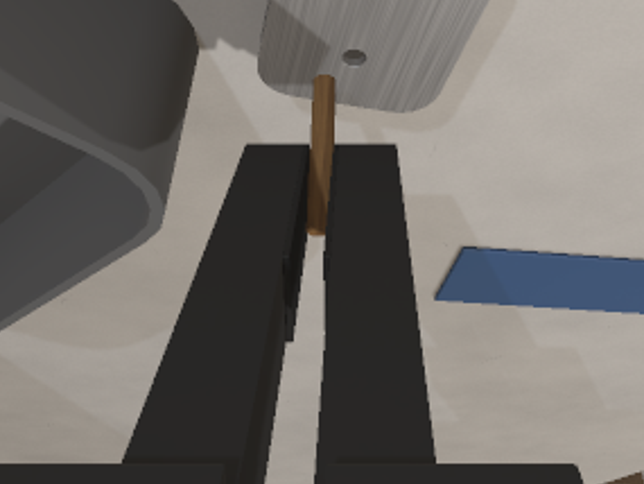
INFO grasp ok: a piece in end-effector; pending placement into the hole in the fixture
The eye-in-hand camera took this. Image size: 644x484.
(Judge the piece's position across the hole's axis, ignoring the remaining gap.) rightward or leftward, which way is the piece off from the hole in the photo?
leftward
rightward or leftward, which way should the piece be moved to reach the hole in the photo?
rightward
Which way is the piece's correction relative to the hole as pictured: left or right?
Right
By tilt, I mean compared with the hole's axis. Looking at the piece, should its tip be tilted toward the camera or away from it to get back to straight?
away
